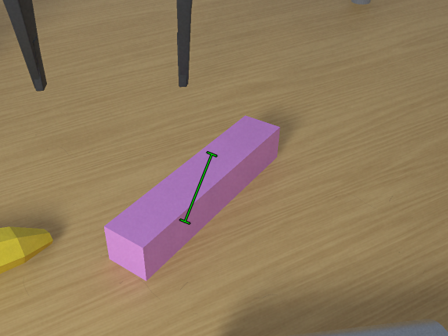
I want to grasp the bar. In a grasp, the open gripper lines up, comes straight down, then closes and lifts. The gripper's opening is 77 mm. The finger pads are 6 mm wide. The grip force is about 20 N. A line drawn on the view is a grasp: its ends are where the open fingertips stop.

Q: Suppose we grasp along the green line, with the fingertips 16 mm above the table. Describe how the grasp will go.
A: A finger hits the bar on the way in.
